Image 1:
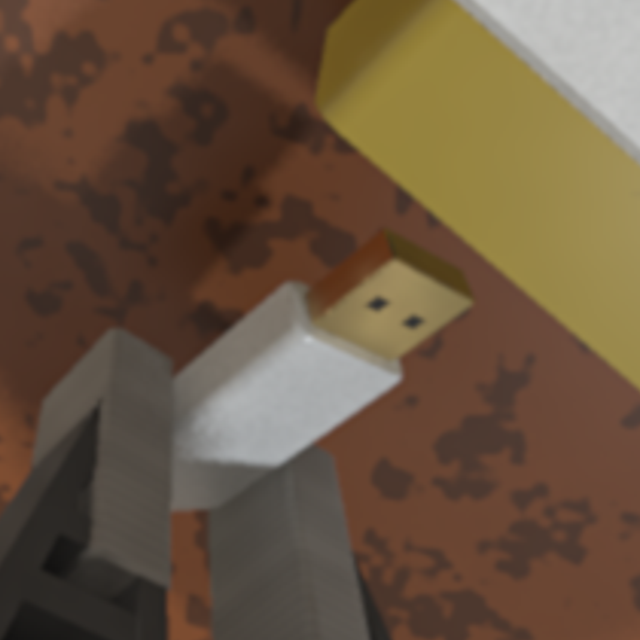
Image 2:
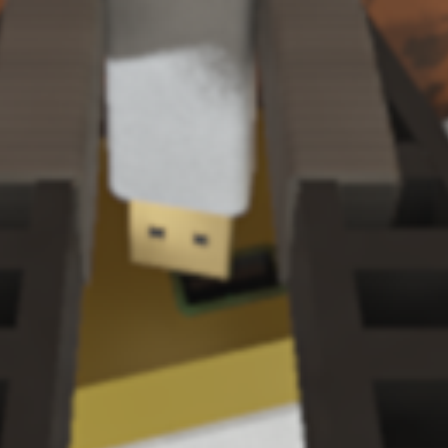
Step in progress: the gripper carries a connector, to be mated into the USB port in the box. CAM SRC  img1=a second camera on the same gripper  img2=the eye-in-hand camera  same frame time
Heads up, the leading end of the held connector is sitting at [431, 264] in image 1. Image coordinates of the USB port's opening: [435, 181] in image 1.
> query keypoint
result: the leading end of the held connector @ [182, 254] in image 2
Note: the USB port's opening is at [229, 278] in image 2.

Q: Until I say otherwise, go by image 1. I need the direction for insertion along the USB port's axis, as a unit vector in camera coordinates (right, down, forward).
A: [0.61, -0.67, -0.42]

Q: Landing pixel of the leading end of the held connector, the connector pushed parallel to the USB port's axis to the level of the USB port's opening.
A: [481, 220]

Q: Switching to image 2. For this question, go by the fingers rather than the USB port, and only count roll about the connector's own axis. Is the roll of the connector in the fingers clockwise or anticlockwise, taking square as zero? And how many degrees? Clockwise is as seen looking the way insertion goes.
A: clockwise, 11°

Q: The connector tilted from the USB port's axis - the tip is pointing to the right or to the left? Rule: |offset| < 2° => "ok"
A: ok

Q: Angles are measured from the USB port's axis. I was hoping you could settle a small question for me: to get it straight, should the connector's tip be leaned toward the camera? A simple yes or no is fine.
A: No

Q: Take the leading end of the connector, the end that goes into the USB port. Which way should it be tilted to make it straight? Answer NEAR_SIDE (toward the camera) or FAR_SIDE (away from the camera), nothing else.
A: FAR_SIDE

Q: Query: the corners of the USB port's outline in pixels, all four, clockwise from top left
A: [176, 270], [270, 250], [282, 286], [185, 308]

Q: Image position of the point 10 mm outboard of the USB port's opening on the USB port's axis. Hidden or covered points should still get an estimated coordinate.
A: [231, 227]

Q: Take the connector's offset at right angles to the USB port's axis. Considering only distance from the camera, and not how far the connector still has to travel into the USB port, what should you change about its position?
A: Move it farther from the camera

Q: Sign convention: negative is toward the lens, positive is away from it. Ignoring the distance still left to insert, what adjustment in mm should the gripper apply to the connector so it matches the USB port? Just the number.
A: 1

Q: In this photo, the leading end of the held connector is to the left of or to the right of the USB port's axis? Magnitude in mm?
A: left, 6 mm

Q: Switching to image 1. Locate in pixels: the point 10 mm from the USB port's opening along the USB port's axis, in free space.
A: [362, 248]

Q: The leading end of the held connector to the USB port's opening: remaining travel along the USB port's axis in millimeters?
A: 7 mm

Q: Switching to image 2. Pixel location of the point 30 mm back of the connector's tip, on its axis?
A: [181, 59]

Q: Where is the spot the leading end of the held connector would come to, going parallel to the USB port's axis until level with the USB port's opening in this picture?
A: [181, 287]

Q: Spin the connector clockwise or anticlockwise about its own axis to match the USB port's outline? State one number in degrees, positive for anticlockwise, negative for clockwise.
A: 24

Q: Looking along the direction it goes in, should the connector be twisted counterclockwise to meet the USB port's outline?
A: Yes.

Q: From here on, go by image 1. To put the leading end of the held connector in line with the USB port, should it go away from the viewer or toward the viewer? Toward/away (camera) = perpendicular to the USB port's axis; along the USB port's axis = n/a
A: toward

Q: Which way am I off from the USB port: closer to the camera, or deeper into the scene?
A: Deeper into the scene.

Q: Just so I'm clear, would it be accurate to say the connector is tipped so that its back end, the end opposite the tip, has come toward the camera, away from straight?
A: No

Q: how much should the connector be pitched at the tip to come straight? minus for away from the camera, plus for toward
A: -5°
